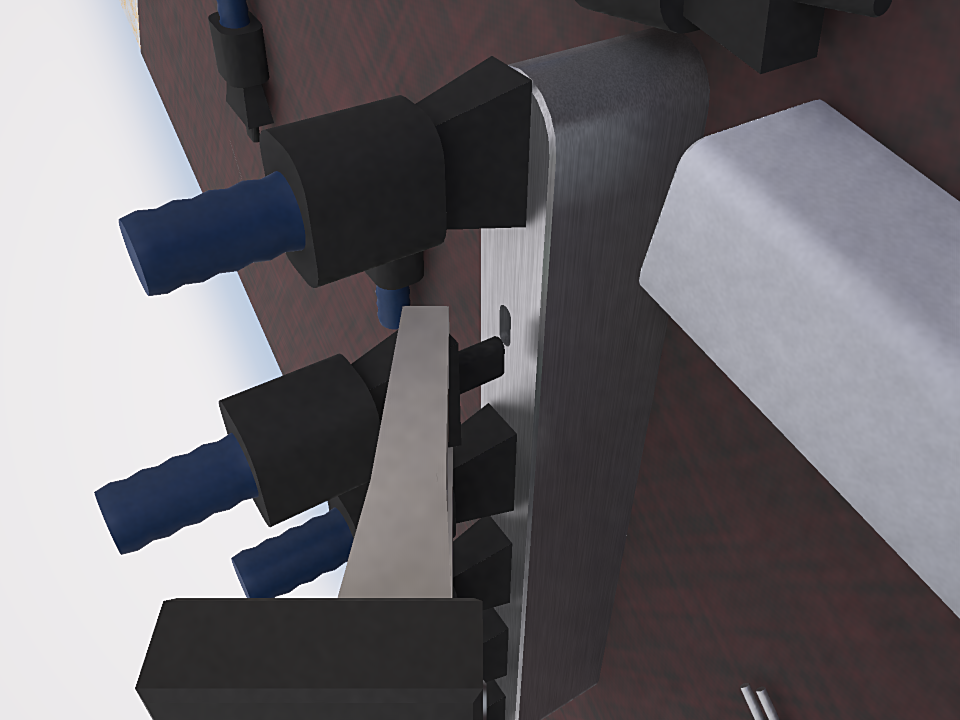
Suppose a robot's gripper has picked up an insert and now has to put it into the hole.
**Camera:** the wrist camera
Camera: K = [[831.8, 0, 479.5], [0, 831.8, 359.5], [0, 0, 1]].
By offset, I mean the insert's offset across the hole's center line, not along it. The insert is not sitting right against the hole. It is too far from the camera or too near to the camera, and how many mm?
Too near to the camera, by 1.5 mm.

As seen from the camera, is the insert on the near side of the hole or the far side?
near

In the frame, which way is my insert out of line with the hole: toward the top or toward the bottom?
bottom

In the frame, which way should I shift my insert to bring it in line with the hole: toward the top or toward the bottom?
top

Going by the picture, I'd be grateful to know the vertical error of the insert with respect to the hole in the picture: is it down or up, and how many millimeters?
Down, 4.5 mm
